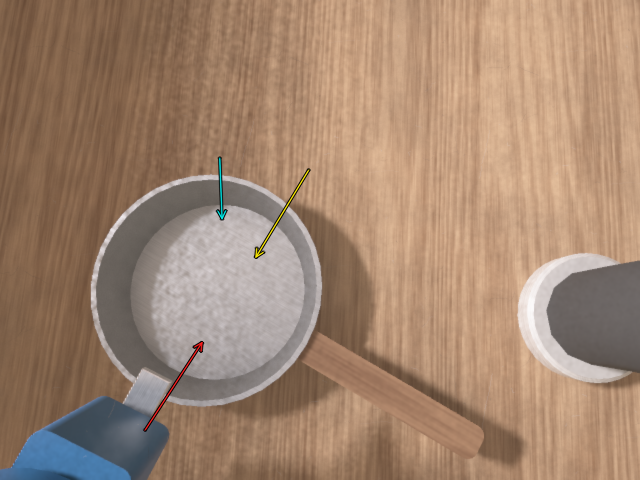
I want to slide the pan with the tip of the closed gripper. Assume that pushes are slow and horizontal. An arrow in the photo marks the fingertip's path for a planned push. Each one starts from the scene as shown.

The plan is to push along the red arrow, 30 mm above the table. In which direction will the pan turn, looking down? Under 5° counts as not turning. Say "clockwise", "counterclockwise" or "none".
none

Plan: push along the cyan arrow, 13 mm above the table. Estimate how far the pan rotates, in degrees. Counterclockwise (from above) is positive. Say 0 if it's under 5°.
0
